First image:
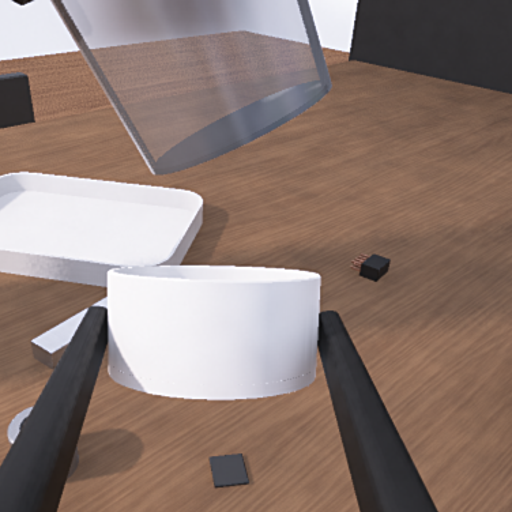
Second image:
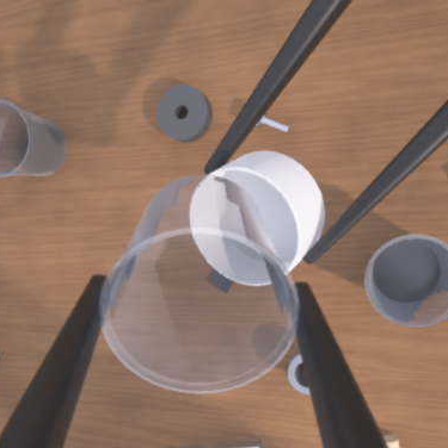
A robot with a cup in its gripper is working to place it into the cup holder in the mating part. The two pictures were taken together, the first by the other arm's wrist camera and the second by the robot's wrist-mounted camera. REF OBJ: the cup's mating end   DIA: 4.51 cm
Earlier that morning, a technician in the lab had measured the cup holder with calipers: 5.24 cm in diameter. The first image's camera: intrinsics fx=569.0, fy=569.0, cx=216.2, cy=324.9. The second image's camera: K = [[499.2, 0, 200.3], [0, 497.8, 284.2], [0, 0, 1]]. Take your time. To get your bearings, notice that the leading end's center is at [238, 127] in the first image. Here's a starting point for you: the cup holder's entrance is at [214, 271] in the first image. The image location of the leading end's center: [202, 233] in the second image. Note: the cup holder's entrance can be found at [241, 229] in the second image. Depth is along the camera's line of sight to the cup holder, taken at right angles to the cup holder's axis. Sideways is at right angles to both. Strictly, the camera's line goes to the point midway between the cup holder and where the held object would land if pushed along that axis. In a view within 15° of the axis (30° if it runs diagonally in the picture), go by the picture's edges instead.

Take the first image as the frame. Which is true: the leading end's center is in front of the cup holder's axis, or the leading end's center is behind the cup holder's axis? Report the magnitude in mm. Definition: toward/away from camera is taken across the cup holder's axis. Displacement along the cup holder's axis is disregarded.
In front, 11.8 mm
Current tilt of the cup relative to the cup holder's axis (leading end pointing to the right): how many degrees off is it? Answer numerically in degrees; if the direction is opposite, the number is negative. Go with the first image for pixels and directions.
26
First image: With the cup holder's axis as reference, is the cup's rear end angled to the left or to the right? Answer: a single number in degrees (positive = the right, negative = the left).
-26
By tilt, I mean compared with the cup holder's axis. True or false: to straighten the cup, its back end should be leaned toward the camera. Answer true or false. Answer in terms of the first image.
false
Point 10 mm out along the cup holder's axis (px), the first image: [215, 233]
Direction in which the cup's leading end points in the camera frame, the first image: [0.42, 0.80, 0.42]
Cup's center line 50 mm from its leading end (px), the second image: [199, 308]
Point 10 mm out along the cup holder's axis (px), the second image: [229, 238]
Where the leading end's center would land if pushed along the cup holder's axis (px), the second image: [246, 203]
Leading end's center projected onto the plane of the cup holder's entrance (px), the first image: [234, 275]
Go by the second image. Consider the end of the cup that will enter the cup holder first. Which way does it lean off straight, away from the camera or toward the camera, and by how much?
Away from the camera, 25°
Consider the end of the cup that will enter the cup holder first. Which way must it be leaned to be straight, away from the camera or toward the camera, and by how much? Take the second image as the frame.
Toward the camera, 25°
